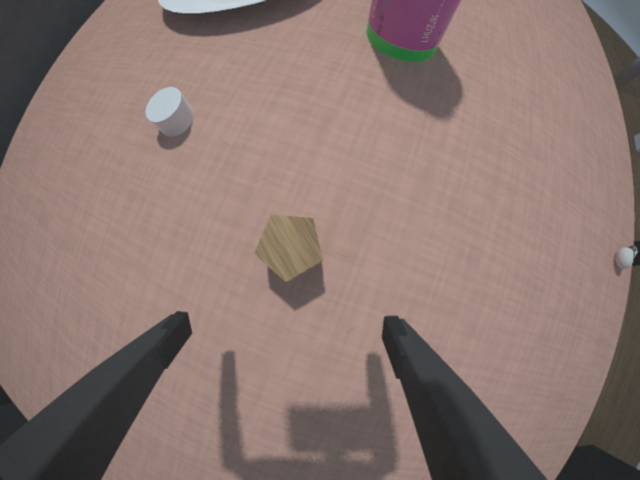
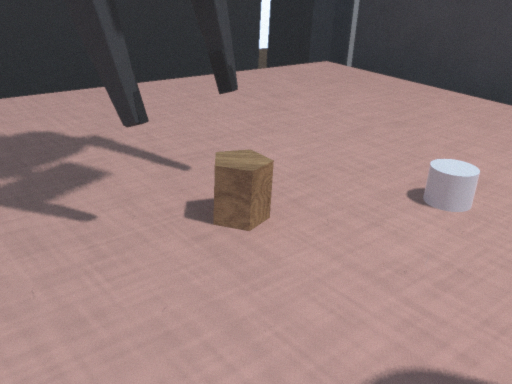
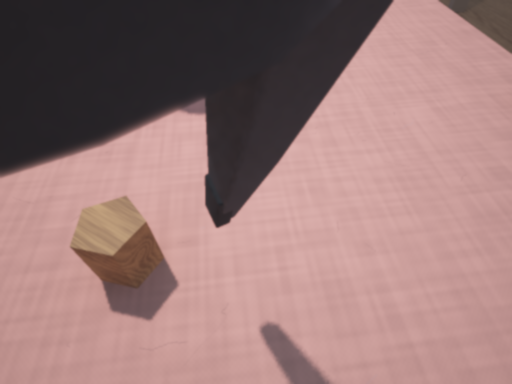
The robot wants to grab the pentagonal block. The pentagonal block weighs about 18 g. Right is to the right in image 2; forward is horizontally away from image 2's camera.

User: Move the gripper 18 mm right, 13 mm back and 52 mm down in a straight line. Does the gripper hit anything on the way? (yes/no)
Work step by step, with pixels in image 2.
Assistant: Path of the gripper's tip: (188, 106) to (215, 197)
Height above the table: 62 mm to 10 mm
Nothing is in the way.
Answer: no
